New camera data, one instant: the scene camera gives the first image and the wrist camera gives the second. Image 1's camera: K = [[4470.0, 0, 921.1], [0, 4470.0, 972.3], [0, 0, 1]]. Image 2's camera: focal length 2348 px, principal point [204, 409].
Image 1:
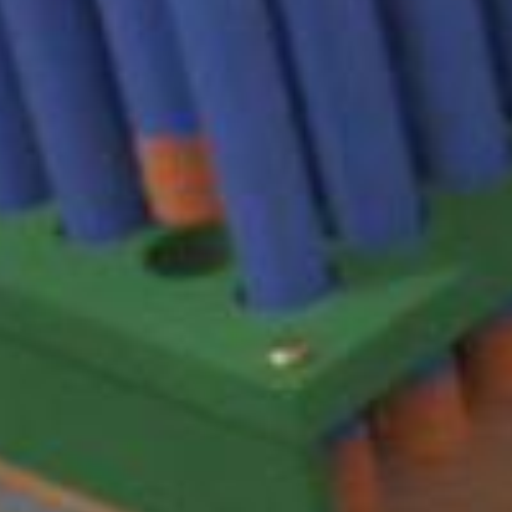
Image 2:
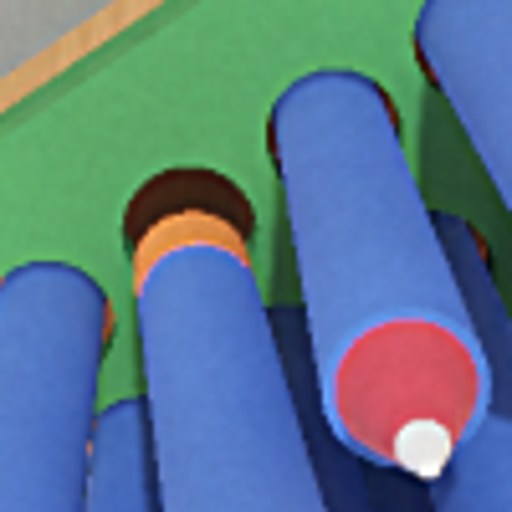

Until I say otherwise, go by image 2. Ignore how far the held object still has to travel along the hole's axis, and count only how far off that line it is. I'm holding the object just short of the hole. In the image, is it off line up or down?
down
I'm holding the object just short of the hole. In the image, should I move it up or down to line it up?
up
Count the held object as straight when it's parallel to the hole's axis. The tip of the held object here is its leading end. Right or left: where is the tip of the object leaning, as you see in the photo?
left
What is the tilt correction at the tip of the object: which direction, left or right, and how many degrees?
Right, 3°
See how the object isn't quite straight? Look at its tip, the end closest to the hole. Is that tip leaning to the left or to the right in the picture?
Left
